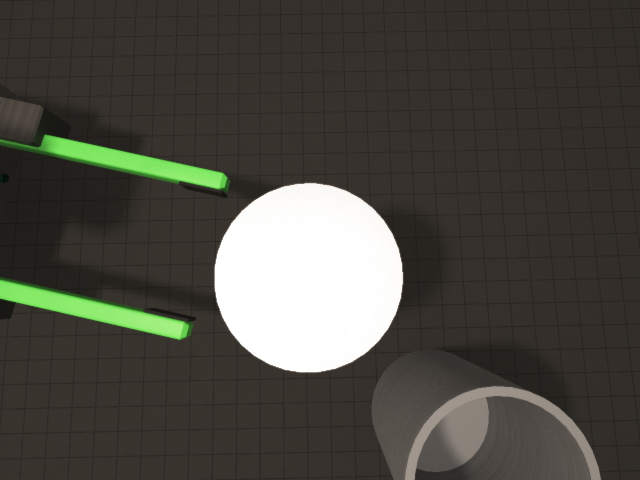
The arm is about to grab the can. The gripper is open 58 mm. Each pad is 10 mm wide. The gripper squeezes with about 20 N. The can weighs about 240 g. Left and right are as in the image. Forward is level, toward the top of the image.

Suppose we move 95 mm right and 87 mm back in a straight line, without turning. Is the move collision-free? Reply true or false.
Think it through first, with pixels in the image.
Path of the gripper's tip: (209, 255) to (421, 455)
Height above the table: 64 mm to 64 mm
After 33 mm, a finger hits the can at (273, 239).
Answer: false
